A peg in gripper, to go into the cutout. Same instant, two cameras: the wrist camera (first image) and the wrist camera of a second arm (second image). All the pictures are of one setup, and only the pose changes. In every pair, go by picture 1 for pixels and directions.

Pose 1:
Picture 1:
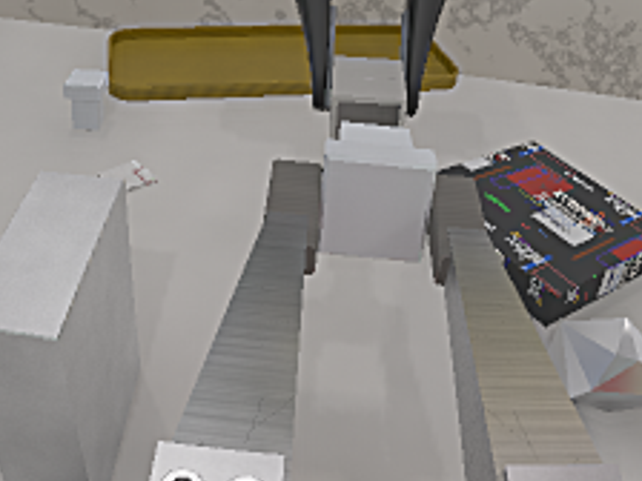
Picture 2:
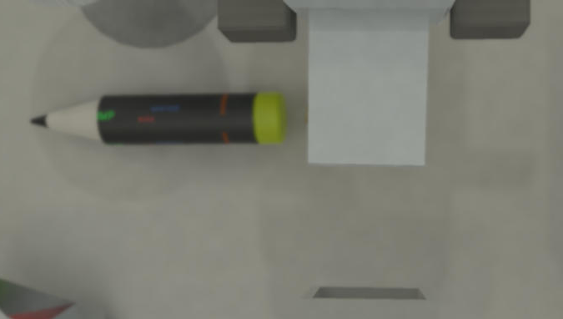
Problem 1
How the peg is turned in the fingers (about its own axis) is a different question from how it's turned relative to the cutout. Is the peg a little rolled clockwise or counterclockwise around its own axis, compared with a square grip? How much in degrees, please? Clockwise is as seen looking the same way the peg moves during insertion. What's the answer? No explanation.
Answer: 0°
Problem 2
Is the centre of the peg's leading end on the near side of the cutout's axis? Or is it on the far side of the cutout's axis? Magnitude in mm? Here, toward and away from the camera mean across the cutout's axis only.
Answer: 4 mm to the near side
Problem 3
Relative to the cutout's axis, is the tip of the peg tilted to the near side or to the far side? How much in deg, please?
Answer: 10° to the far side

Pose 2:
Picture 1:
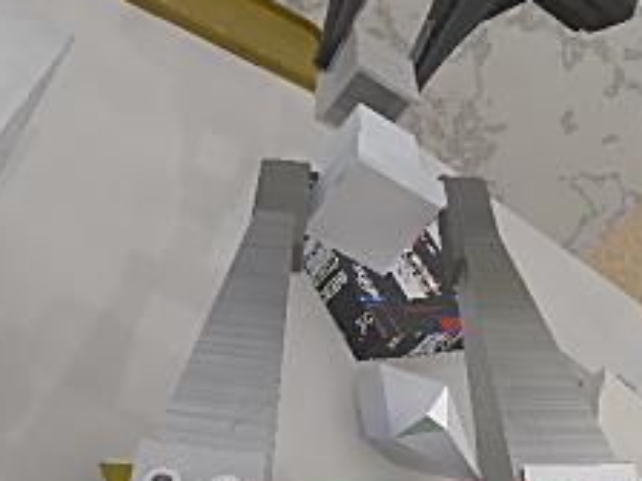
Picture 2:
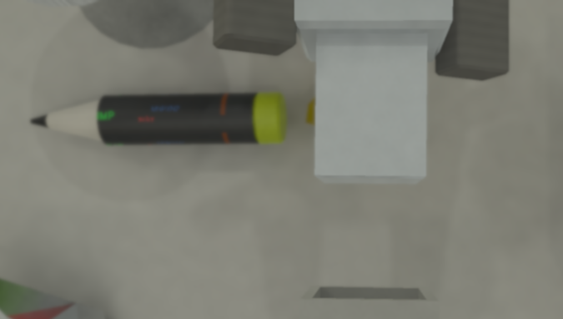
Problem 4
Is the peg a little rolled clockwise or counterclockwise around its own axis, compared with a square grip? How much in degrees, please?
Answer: 28° clockwise
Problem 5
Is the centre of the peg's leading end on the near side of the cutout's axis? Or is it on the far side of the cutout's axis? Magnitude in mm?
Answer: 0 mm
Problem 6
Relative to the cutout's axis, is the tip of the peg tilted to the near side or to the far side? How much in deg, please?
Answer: 0°

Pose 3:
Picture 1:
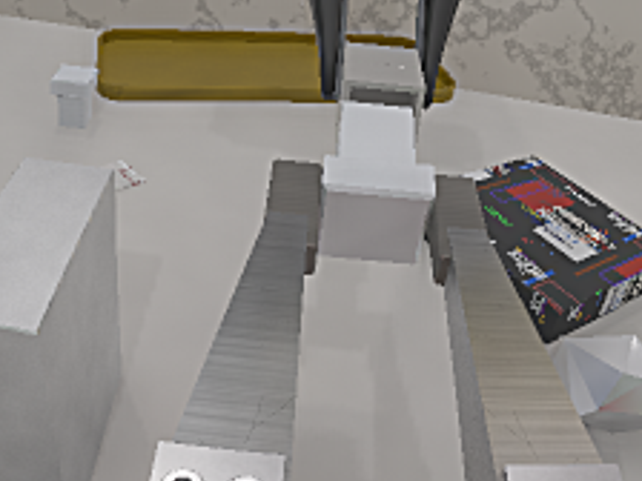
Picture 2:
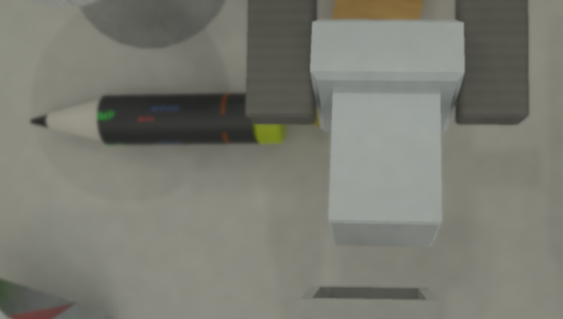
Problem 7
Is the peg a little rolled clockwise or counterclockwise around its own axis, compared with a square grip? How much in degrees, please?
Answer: 0°
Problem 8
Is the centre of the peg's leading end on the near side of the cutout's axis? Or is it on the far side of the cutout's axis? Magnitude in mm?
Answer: 2 mm to the near side
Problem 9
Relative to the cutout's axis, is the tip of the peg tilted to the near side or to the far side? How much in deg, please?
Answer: 14° to the near side

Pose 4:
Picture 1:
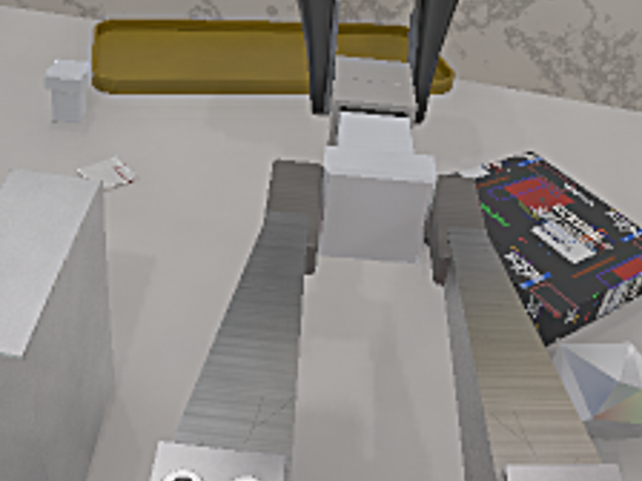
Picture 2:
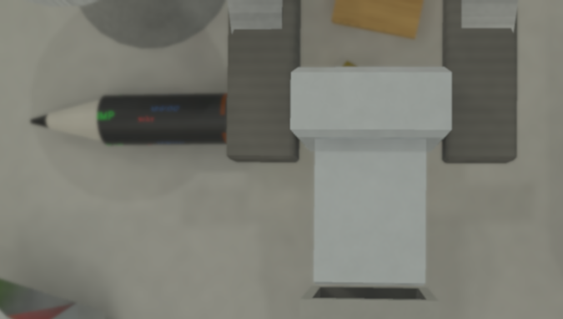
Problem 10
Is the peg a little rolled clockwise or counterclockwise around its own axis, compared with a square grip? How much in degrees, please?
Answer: 0°
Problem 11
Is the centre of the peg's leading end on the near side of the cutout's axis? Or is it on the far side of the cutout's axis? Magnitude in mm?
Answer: 0 mm
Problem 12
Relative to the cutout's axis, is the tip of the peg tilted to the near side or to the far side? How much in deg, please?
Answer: 0°

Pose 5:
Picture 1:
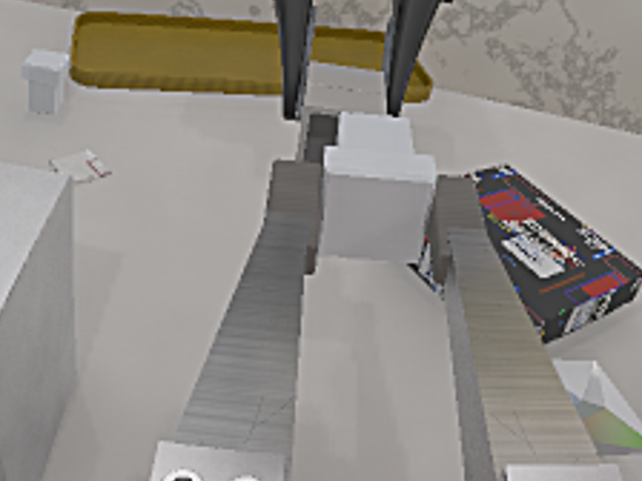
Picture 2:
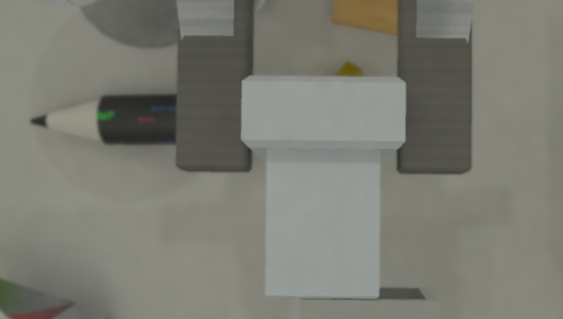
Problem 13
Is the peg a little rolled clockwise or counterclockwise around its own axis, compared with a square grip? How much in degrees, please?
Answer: 0°
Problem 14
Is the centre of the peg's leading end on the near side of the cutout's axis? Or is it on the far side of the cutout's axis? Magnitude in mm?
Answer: 1 mm to the near side
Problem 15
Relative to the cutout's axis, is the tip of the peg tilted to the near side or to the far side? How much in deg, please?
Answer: 0°
